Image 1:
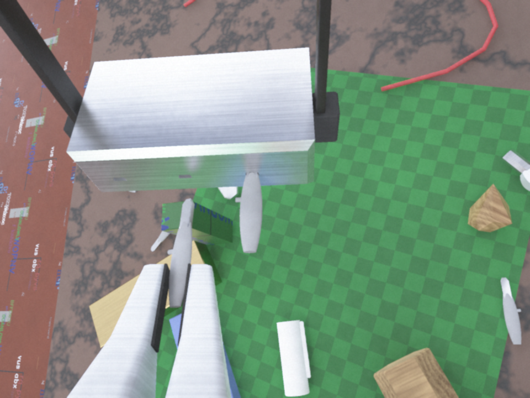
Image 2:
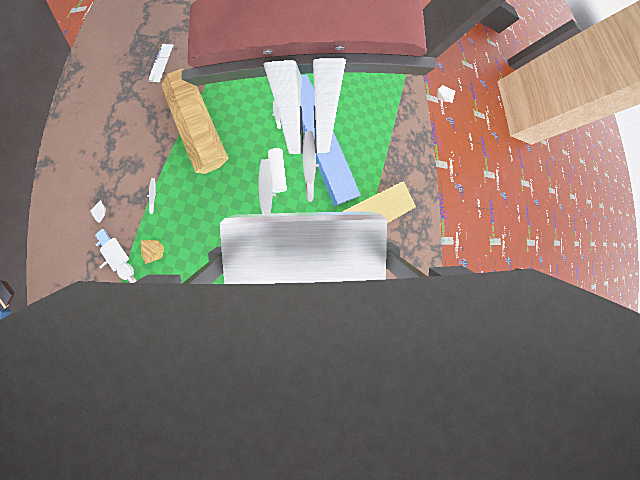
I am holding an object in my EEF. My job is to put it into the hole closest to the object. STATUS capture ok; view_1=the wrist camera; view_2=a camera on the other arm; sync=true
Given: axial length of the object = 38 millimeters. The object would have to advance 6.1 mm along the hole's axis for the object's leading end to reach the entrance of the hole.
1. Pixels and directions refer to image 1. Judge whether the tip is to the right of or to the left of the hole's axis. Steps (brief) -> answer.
Tip at [188, 199], hole at [184, 176]
Gap along the axis ≈ 6.1 mm
Pushed straight in, it lands at [190, 184]
Its miss has a component of 6.5 px to the right
Scale that way ≈ 2.87 px/mm
Offset = 6.5 / 2.87 = 2.3 mm
=> Right
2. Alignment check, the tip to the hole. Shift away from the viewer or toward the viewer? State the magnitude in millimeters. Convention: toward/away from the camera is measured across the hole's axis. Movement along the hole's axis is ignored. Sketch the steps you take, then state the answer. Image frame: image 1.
Image 1: tip at [188, 199], hole at [184, 176]
Image 2: tip at [310, 201], hole at [311, 213]
Let g be the gap along the axis, d the offset away from image 1's camera, and s the offset to the right in image 1
s ≈ 2.3 mm
In image 1 it looks 7.9 mm out along the axis: 0.85 g + 0.53 d = 7.9
In image 2 it looks 6.5 mm out along the axis: 1.0 g + 0.07 d + 0.02 s = 6.5
Solving: g = 6.1 mm, d = 5.1 mm
=> 5.1 mm toward
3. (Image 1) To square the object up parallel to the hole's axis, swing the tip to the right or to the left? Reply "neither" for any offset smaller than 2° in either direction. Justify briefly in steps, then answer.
Tip at [188, 199]
30 mm back along its center line: [178, 281]
If it were straight, that would be at [178, 282]
The difference has a component of 0.7 px to the left
At about 3.22 px/mm, that's 0.7 / 3.22 = 0.2 mm
Its back end leans asin(0.2 / 30) = 0° that way
=> neither
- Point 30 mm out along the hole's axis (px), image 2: [310, 155]
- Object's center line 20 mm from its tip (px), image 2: [309, 164]
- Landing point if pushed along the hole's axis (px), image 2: [310, 212]
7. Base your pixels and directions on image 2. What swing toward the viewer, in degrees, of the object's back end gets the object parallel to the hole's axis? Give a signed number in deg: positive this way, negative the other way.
-1
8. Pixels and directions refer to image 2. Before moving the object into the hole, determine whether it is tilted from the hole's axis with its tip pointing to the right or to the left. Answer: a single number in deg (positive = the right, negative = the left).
0
